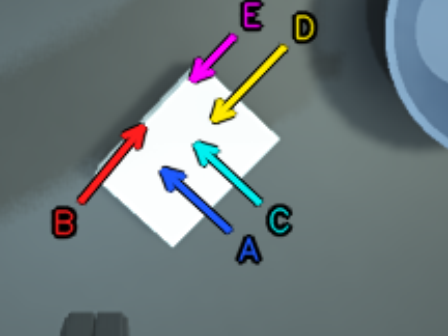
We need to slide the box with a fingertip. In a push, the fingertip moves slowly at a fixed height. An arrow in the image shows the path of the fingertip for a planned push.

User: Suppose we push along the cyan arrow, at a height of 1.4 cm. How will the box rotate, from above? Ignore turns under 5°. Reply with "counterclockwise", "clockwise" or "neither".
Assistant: counterclockwise
